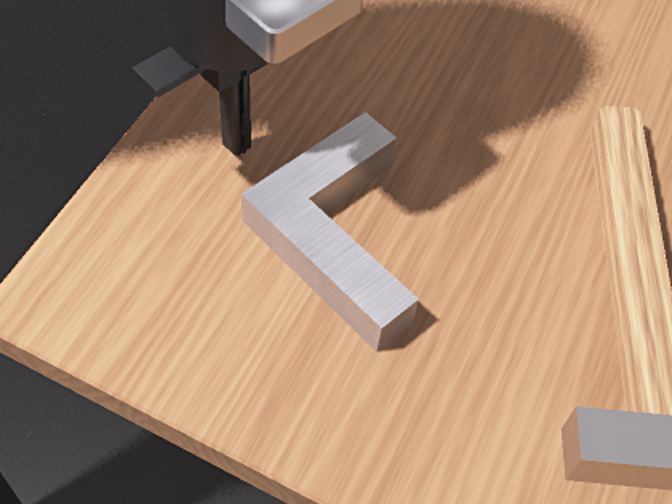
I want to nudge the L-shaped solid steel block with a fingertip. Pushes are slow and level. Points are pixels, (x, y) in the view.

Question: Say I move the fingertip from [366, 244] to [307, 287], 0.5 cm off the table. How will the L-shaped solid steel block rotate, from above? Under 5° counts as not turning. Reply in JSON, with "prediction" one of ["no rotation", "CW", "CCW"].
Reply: {"prediction": "CW"}
